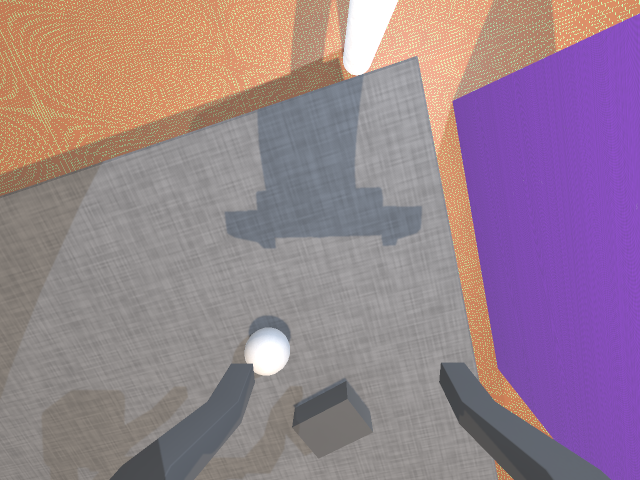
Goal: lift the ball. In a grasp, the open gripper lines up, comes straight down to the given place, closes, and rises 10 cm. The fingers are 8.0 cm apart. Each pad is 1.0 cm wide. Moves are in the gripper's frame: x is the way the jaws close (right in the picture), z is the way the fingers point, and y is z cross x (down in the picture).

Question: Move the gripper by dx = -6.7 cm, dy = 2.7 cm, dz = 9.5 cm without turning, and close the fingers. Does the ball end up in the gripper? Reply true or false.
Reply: false

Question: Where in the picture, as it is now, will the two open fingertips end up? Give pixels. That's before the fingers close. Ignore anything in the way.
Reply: [202, 317] and [304, 316]

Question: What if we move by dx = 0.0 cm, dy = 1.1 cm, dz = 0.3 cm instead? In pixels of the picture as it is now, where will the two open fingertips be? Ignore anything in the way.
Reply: [258, 389] and [436, 389]

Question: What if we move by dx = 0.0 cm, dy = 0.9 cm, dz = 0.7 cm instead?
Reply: [259, 378] and [433, 378]
